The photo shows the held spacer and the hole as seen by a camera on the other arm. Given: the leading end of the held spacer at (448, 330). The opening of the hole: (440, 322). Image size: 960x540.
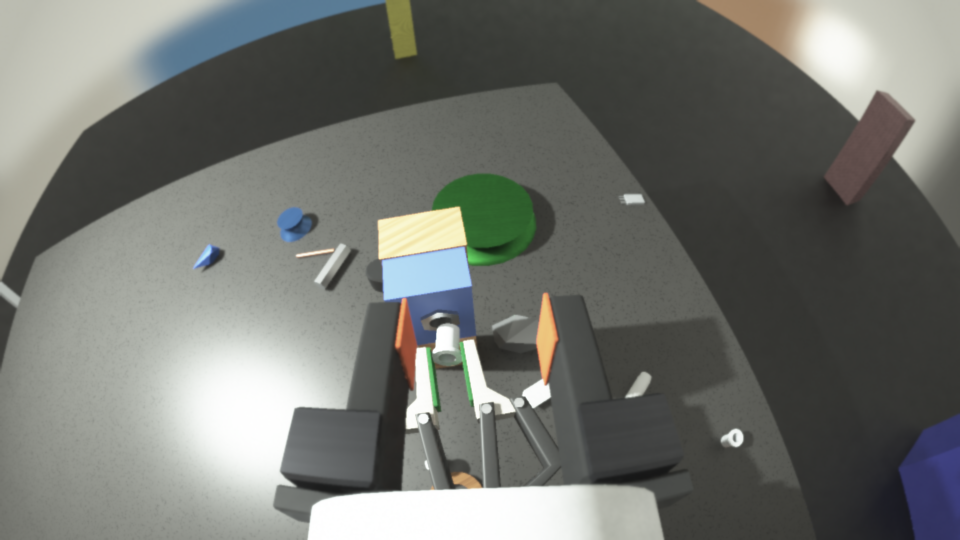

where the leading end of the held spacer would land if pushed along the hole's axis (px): (447, 324)
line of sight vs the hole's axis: 63.6°
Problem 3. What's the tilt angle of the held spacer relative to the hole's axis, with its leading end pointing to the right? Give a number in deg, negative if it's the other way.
9.6
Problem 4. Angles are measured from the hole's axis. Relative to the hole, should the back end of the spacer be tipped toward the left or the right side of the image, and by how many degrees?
Toward the right side, 9.6 degrees
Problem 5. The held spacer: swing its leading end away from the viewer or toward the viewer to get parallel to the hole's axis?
toward
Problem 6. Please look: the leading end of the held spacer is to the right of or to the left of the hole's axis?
right
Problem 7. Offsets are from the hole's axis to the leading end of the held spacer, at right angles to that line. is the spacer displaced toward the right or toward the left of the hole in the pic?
toward the right
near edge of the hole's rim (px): (440, 317)
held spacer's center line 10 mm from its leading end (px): (447, 345)
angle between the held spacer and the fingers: 13.7°
